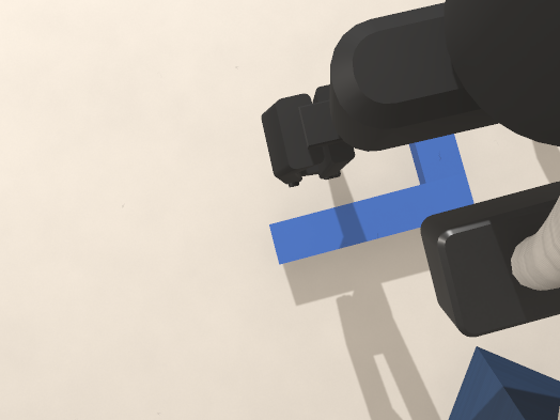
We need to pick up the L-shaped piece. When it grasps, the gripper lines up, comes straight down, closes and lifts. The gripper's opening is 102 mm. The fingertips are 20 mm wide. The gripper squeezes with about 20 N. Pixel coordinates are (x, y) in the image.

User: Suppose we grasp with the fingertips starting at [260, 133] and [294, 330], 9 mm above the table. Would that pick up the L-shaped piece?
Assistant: Yes
